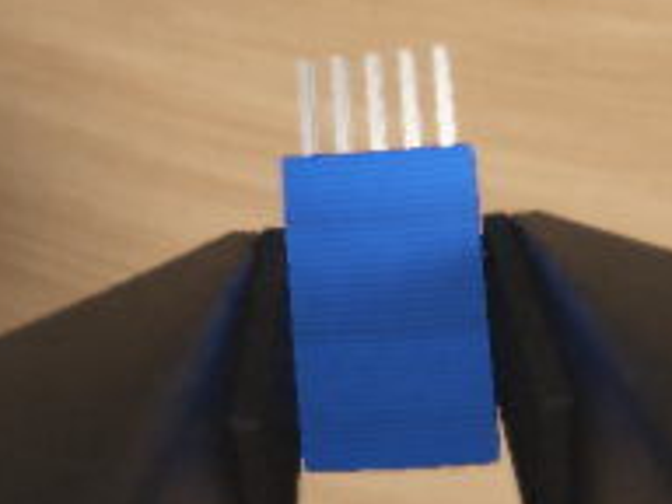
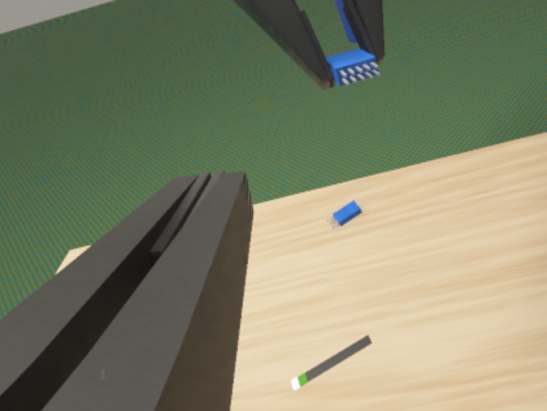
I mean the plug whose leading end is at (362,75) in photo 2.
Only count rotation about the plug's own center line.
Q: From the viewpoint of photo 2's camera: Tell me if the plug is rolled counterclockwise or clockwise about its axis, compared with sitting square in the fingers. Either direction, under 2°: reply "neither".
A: clockwise

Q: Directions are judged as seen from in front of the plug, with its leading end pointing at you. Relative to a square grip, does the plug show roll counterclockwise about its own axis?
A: no
